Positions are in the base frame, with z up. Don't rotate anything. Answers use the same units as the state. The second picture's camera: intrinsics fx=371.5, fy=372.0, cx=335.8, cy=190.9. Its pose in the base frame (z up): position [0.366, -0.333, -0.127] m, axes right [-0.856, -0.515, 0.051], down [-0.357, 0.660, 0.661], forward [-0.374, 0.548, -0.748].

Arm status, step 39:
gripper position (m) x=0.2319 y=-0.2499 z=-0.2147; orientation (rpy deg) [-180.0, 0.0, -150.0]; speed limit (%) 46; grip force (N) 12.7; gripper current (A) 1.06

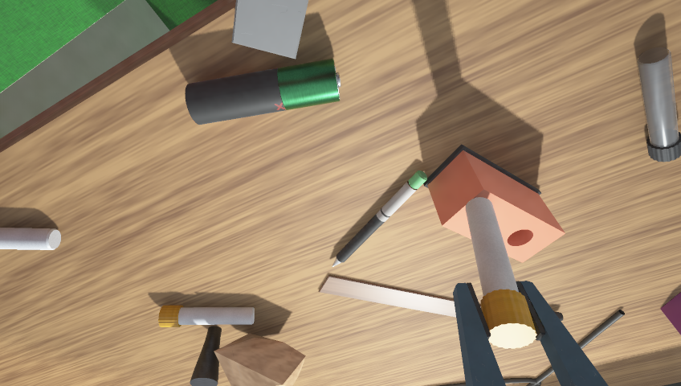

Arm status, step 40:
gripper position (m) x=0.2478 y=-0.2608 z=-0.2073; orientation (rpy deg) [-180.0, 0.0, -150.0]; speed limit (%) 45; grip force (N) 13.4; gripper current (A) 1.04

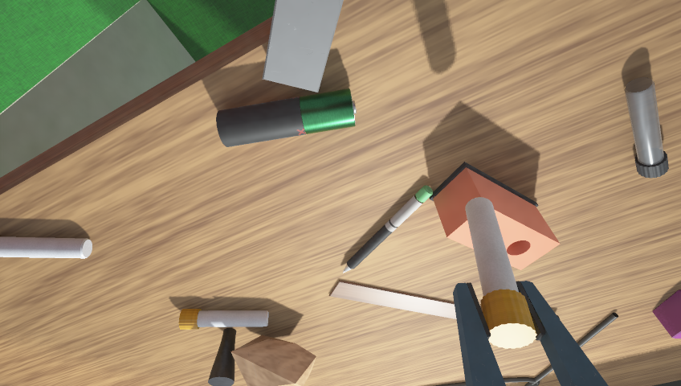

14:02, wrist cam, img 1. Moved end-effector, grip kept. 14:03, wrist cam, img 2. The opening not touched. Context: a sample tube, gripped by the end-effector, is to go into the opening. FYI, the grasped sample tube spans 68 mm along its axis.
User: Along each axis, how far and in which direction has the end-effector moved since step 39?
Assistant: x=0.0159 y=-0.0109 z=0.0074
